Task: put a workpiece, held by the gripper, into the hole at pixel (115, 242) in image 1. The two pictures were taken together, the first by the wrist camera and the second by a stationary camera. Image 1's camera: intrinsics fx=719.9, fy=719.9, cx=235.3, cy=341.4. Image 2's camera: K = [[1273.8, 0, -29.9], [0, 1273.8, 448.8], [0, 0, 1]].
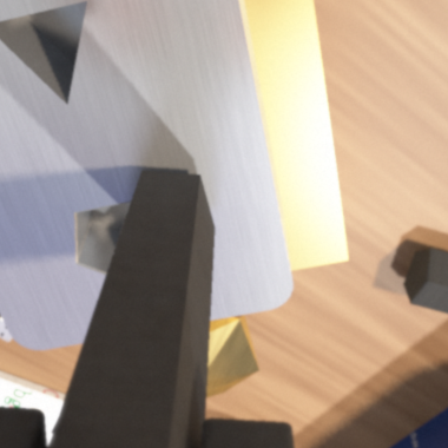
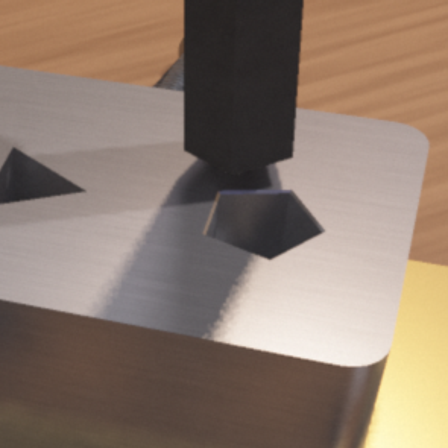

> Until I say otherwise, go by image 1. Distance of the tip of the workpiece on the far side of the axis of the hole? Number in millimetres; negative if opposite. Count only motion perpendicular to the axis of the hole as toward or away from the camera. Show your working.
Image 1: tip at (170, 209), hole at (115, 242)
Image 2: tip at (240, 146), hole at (261, 220)
Let g be the gap along the axis, d the offset away from image 1's camera, and s the offset to the right in image 1
s ≈ 9.3 mm
In image 1 it looks -9.0 mm out along the axis: 0.49 g + 0.87 d - 0.05 s = -9.0
In image 2 it looks 11.8 mm out along the axis: 0.81 g - 0.32 d + 0.5 s = 11.8
Solving: g = 4.1 mm, d = -12.1 mm
So: -12.1
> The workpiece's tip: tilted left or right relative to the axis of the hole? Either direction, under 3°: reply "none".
none
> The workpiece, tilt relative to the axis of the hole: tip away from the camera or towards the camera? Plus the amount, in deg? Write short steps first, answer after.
Tip at (170, 209)
50 mm back along its center line: (143, 343)
If it were straight, that would be at (146, 368)
The difference has a component of 22.6 px towards the camera
At about 5.71 px/mm, that's 22.6 / 5.71 = 4.0 mm
Its rear end leans asin(4.0 / 50) = 5° that way, so its tip points away from the camera
So: Away, 5°
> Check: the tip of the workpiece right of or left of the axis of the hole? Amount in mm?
Right, 9.3 mm
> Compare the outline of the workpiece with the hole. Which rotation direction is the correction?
Counterclockwise
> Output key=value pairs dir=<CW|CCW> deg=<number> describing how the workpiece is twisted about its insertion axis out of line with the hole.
dir=CW deg=16
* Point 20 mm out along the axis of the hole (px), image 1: (101, 294)
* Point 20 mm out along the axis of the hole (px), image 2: (277, 112)
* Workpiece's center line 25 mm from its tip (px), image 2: (245, 4)
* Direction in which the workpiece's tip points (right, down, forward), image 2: [0.12, 0.71, 0.70]
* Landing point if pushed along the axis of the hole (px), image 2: (237, 166)
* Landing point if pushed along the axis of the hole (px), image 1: (171, 200)
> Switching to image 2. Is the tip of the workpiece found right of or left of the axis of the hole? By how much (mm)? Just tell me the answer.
Left, 5.1 mm
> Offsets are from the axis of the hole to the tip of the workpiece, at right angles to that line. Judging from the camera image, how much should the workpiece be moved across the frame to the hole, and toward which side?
5.1 mm toward the right
